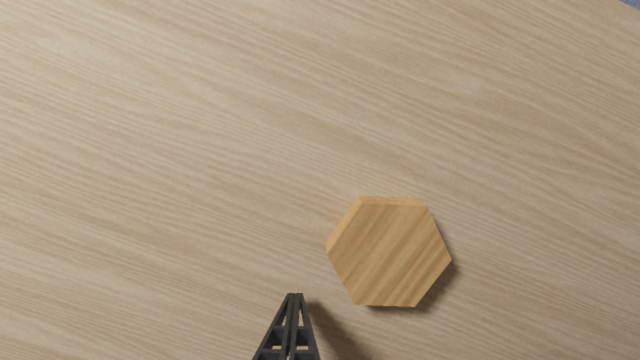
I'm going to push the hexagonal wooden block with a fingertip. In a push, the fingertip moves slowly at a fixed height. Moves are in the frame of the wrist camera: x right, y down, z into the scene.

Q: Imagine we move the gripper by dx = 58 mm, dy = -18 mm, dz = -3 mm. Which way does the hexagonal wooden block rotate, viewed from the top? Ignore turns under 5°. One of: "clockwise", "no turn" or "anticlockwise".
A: anticlockwise
